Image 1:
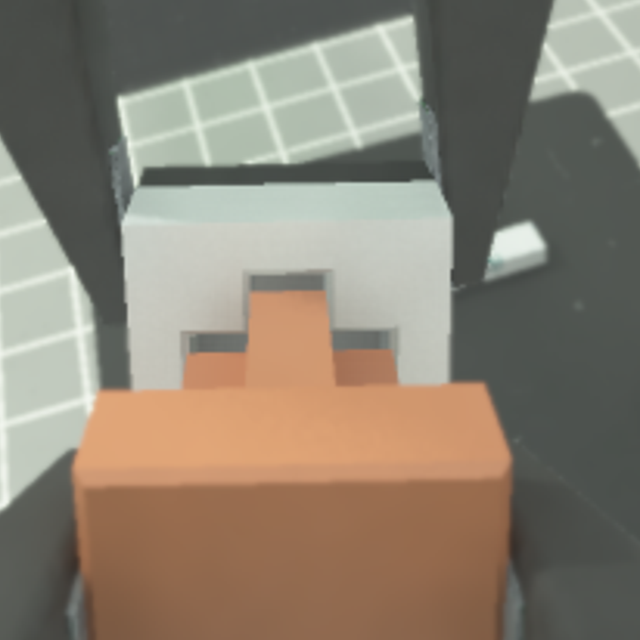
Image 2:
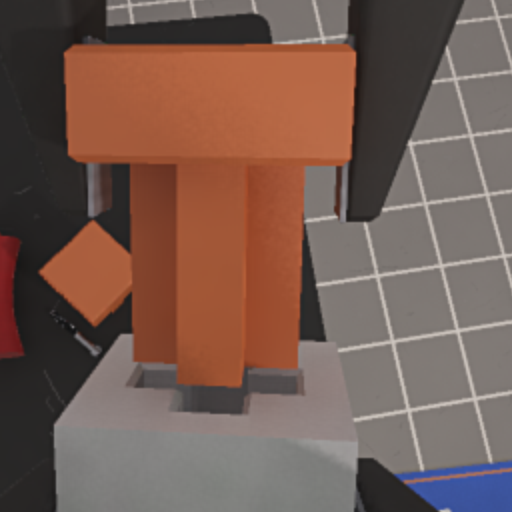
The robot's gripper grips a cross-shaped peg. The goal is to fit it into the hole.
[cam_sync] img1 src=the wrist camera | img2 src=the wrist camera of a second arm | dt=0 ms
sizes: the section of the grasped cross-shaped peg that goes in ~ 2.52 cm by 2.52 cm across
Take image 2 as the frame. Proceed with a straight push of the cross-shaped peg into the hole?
Yes. It's lined up and straight, so slide it straight in.
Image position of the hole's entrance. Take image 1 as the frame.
[290, 369]
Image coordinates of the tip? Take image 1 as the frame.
[290, 384]
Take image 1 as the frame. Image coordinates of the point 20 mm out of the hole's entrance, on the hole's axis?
[291, 458]
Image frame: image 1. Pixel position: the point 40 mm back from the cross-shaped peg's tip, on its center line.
[295, 607]
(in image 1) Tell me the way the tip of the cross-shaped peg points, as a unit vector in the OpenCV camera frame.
[0.00, -0.28, 0.96]
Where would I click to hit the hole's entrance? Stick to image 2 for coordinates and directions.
[216, 377]
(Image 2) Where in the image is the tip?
[217, 355]
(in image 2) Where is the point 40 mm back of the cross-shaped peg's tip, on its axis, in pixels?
[219, 95]
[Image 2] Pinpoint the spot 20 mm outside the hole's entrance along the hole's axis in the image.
[218, 254]
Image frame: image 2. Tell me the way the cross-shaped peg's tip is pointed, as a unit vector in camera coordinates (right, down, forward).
[-0.01, 0.97, 0.22]
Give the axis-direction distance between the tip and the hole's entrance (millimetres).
3.7 mm
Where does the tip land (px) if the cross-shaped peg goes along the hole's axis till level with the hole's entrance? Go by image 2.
[216, 377]
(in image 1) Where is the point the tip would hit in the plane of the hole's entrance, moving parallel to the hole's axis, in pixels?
[290, 369]
